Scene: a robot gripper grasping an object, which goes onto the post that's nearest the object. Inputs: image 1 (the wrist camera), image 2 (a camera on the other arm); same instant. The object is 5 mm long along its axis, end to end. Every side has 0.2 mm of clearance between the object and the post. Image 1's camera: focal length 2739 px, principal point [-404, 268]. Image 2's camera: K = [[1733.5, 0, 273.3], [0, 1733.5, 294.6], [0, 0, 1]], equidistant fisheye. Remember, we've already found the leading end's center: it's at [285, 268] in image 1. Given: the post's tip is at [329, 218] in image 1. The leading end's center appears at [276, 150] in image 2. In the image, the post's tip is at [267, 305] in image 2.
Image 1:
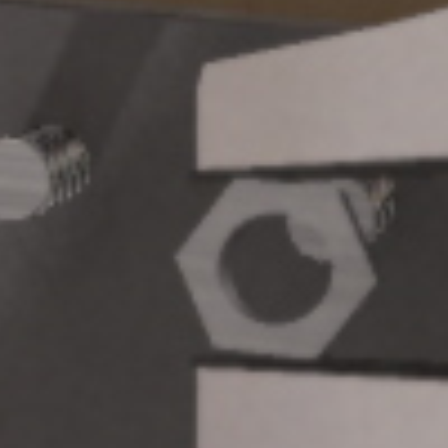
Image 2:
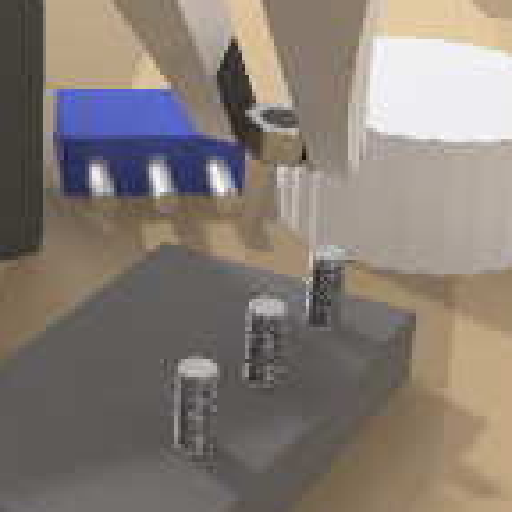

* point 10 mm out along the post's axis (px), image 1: [308, 236]
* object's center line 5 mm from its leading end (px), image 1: [274, 268]
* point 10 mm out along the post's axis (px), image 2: [272, 245]
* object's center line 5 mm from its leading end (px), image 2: [283, 119]
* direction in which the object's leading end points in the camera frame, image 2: [-0.18, 0.84, 0.51]
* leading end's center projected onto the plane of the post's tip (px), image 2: [265, 307]
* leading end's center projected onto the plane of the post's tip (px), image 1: [341, 220]
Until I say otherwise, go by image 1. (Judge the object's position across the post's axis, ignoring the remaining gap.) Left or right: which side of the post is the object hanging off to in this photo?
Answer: right
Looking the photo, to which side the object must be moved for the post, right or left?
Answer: Left
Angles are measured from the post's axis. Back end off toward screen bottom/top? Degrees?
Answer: Toward screen top, 7°
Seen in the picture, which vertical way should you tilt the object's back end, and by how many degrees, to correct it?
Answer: Down, 7°
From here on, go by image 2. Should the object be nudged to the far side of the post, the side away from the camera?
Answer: Yes
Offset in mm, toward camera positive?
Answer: 1 mm
